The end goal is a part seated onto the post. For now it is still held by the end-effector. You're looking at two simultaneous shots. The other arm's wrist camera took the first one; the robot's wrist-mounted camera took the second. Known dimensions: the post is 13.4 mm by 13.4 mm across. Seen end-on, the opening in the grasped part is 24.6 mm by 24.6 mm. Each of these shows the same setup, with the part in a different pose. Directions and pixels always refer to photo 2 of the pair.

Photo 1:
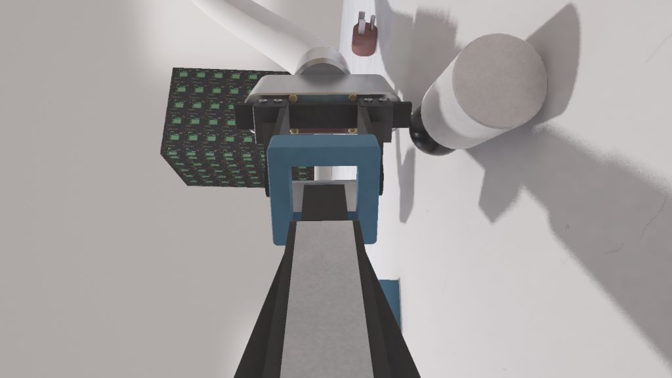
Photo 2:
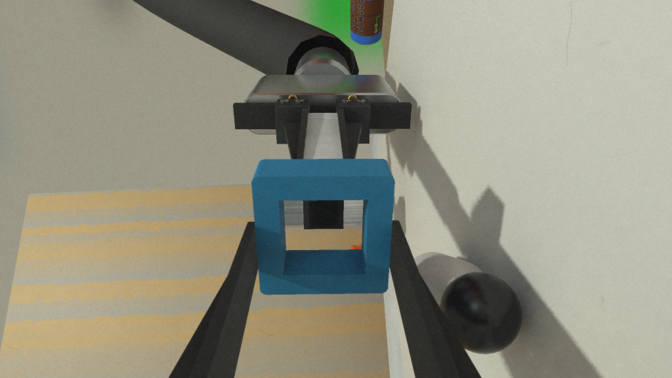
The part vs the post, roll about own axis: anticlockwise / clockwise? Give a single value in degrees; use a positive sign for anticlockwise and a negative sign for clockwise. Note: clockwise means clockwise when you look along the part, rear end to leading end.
0

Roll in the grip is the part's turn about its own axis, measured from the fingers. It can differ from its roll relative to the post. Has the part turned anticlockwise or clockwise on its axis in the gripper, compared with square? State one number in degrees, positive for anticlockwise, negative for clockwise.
0

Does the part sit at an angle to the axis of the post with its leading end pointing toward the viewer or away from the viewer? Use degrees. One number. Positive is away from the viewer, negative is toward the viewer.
0

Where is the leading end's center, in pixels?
(323, 216)

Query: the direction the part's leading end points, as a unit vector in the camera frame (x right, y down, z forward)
[-0.03, -0.41, 0.91]

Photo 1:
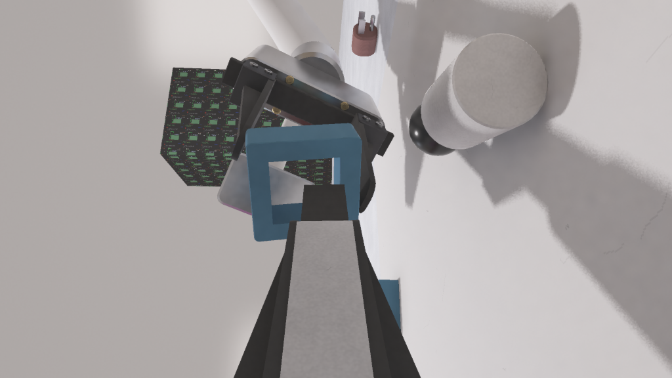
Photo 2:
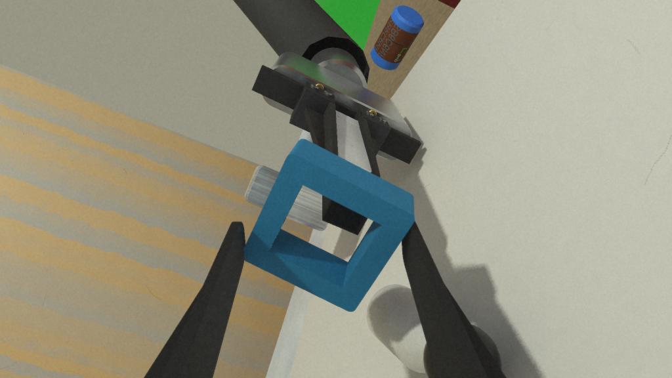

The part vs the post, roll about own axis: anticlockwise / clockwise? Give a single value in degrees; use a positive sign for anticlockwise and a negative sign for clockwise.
0

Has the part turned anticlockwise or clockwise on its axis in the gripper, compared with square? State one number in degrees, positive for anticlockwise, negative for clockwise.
-26

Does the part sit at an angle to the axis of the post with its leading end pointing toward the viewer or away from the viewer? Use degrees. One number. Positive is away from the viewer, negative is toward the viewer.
1

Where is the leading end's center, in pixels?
(330, 216)

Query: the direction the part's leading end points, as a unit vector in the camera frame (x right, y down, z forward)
[0.14, -0.40, 0.90]
